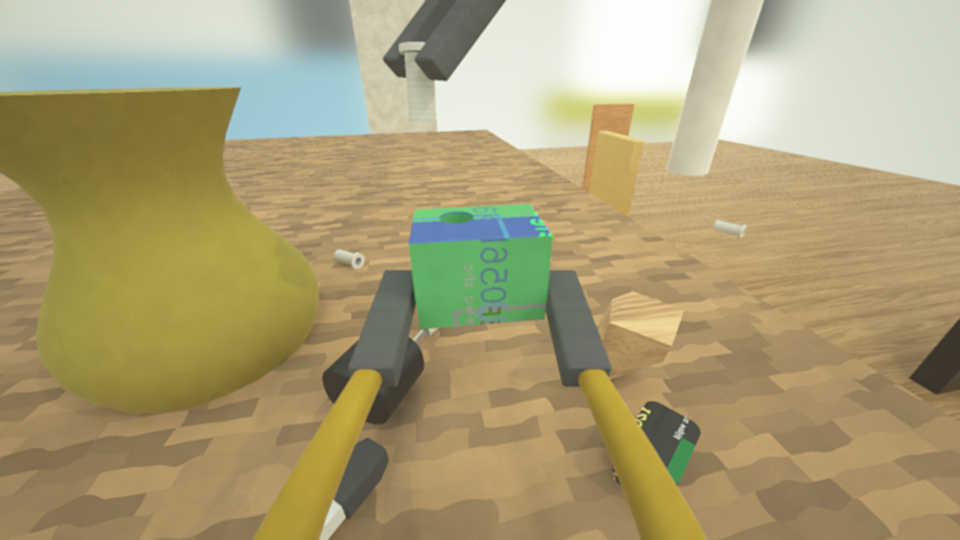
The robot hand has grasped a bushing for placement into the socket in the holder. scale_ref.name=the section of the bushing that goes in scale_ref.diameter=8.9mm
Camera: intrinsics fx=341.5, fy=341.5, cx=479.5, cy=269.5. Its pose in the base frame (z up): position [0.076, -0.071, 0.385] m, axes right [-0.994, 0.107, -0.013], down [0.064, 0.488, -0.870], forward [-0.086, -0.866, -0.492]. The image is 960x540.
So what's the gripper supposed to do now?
Swing the bushing's top 2° left and 6° toward the camera, pivoting on its bottom. Move the bushing 8 mm right and 30 mm toward the camera. Then slide it straight in.

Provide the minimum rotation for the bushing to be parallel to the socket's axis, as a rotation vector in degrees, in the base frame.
[-6, 2, 0]

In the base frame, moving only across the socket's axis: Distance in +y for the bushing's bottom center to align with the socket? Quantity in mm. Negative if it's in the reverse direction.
30

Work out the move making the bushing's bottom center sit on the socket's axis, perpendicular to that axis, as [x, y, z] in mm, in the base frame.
[-8.7, 30.1, 0.0]
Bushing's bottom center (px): (423, 123)
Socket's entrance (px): (456, 217)
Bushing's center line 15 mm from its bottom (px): (420, 71)
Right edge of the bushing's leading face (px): (436, 123)
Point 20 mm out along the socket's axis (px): (453, 144)
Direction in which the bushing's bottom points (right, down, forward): [-0.01, 0.92, 0.40]
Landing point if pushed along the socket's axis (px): (428, 189)
